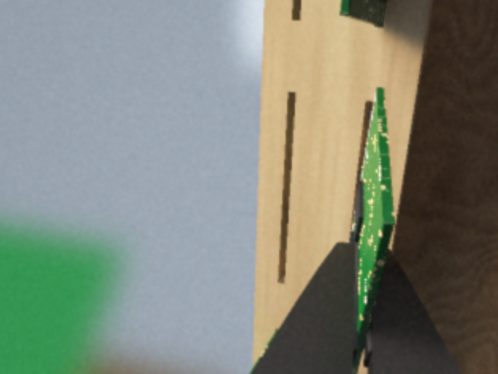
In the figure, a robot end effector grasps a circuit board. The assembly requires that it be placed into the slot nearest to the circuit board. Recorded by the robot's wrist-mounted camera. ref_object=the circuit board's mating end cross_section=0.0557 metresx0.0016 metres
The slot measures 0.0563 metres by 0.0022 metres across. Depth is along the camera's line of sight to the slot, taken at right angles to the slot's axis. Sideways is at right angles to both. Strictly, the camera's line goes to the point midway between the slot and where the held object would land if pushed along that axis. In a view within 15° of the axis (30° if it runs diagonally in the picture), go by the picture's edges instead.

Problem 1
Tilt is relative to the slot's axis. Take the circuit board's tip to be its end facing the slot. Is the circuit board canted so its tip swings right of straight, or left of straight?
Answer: Left
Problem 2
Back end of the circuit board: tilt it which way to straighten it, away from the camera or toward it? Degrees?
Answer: Toward the camera, 11°
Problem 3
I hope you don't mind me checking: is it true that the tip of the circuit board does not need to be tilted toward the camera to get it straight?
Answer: Yes
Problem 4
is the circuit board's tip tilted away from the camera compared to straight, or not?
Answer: no
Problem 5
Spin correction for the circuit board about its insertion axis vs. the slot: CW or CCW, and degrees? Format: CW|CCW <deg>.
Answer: CCW 3
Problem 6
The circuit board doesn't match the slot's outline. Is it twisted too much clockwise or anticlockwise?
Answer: clockwise
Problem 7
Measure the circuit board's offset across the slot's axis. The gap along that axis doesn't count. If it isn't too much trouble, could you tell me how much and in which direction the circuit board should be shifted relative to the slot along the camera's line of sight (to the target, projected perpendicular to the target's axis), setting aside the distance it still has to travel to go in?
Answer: 7.0 mm away from the camera
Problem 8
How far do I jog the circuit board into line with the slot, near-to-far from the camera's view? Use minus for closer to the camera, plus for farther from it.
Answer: +7.0 mm
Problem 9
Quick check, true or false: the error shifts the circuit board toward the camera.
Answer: True
